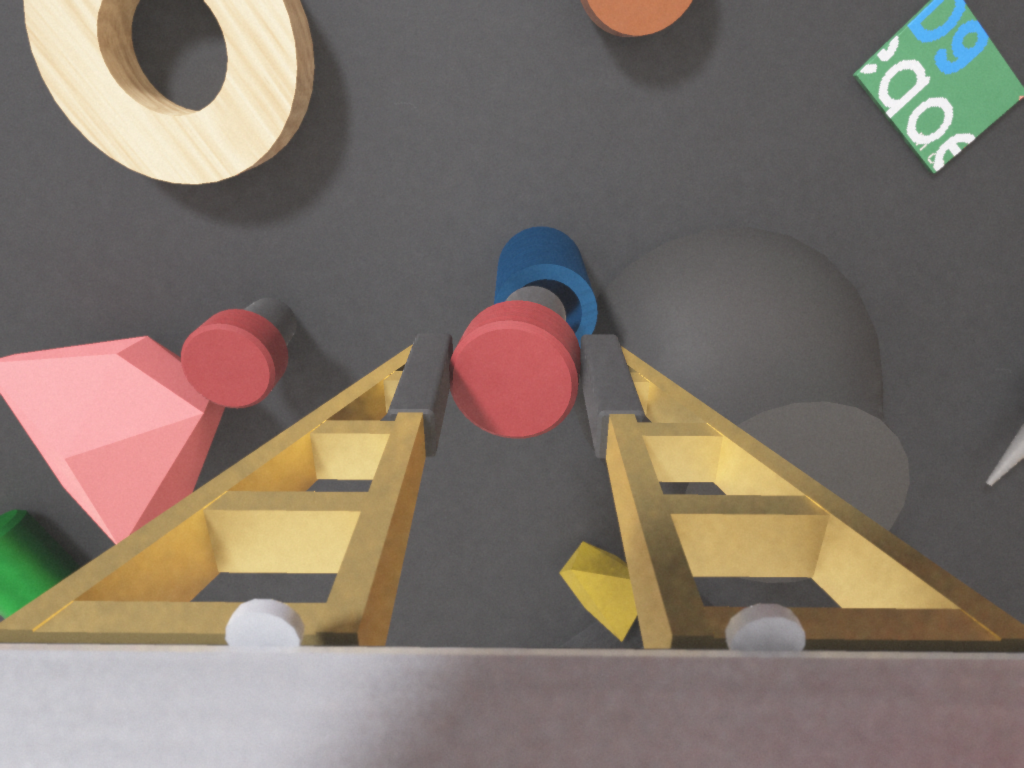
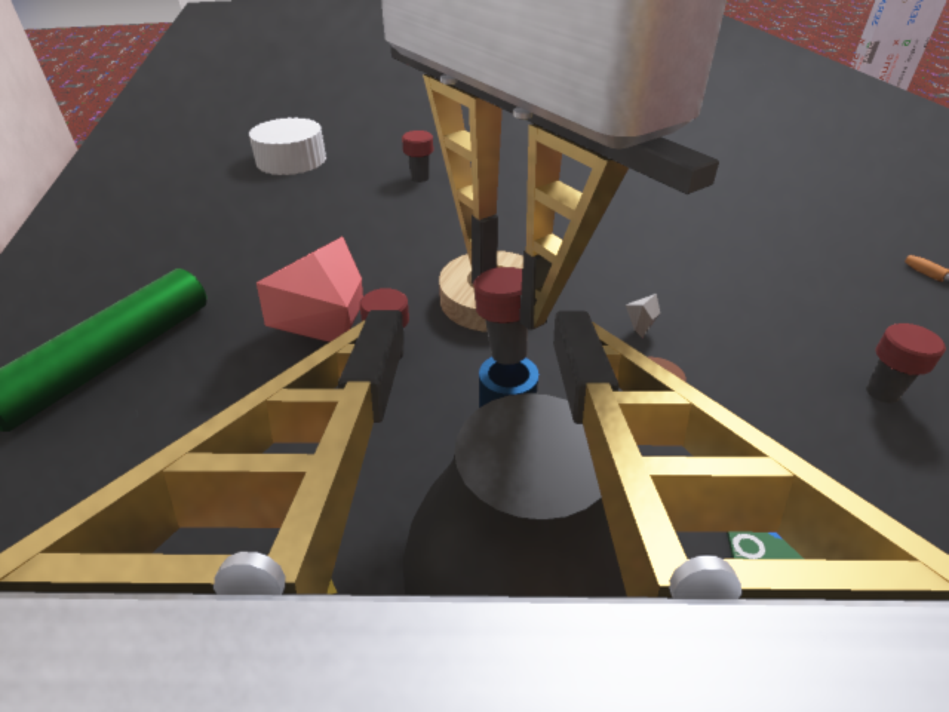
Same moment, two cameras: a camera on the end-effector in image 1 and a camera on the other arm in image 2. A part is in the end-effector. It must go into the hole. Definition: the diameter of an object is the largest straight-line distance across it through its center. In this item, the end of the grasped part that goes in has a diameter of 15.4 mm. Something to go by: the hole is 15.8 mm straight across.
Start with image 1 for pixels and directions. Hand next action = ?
Tilt the part's back end 8° right, pivoting on its tip. Shift the part 2 mm right and 2 mm away from the camera. Then push it straight in.
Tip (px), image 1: (533, 317)
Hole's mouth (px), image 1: (545, 314)
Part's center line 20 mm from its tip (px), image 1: (520, 357)
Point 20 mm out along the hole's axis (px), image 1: (549, 351)
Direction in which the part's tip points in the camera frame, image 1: [0.15, -0.44, 0.88]
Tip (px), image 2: (509, 354)
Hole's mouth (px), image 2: (508, 373)
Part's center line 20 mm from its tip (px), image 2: (506, 307)
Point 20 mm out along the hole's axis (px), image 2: (510, 331)
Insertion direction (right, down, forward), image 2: [0.01, 0.76, 0.65]
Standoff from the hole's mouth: 7 mm
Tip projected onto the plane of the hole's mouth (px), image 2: (508, 367)
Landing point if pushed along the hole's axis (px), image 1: (532, 306)
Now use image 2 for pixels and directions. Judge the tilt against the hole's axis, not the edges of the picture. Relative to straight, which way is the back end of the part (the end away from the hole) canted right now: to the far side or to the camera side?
Far side
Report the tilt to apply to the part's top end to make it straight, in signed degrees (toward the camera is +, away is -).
+6°
